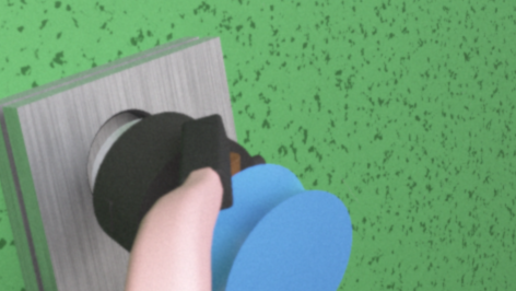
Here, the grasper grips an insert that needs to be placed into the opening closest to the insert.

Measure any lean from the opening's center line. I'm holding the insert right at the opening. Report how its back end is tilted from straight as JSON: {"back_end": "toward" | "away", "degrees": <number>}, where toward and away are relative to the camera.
{"back_end": "toward", "degrees": 3}
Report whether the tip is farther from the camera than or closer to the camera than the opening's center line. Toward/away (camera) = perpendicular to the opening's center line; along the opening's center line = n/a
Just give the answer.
closer
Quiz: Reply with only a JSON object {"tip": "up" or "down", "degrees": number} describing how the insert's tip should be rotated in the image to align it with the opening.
{"tip": "down", "degrees": 17}
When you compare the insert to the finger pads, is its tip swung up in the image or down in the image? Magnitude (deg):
up, 12°
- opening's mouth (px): [131, 163]
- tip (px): [136, 166]
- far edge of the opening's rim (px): [168, 169]
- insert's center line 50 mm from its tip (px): [269, 255]
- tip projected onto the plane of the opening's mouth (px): [110, 162]
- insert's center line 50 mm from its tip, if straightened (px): [294, 188]
